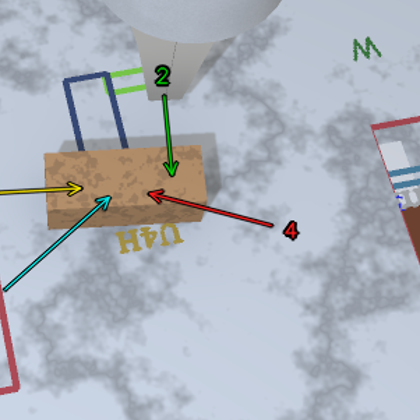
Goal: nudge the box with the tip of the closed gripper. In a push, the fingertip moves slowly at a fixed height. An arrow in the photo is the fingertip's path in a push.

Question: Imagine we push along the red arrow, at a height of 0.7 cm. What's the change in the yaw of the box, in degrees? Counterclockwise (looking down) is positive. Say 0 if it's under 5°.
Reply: 0
